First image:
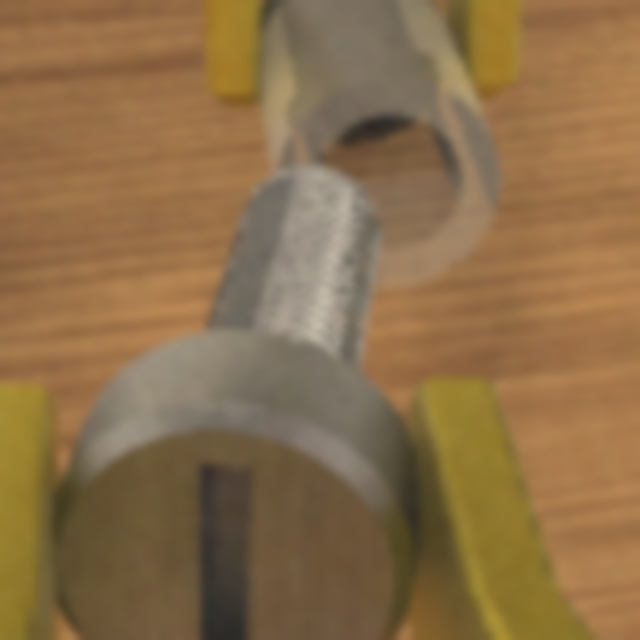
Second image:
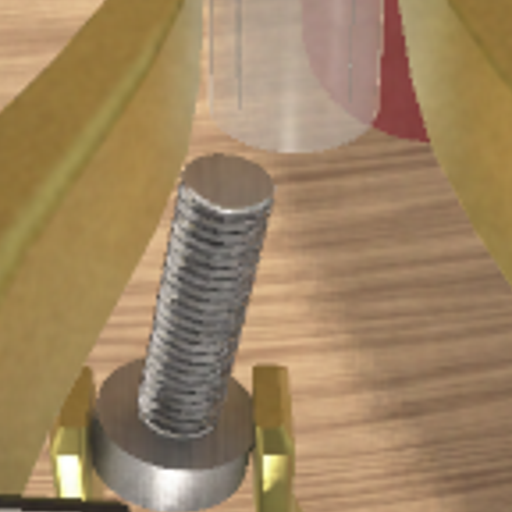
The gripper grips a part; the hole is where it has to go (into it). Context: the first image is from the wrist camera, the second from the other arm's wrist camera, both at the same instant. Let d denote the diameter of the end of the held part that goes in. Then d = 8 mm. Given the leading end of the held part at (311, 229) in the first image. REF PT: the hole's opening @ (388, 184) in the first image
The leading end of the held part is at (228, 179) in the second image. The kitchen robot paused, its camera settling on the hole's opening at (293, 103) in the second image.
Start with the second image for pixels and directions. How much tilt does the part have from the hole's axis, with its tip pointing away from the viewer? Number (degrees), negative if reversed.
1

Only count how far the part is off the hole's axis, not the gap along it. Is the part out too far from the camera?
No

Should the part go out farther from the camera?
Yes
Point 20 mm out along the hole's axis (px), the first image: (431, 340)
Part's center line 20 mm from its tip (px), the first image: (269, 398)
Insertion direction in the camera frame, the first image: [-0.03, -0.37, 0.93]
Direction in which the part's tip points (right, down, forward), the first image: [0.14, -0.36, 0.92]
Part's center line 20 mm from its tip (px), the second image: (191, 350)
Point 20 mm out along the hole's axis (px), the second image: (288, 288)
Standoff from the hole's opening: 7.2 mm
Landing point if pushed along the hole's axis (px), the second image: (228, 107)
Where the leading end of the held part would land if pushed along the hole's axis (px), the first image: (301, 178)

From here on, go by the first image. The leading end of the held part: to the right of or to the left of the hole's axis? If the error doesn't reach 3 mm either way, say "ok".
Left

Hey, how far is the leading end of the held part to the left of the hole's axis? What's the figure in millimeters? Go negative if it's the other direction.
4.9
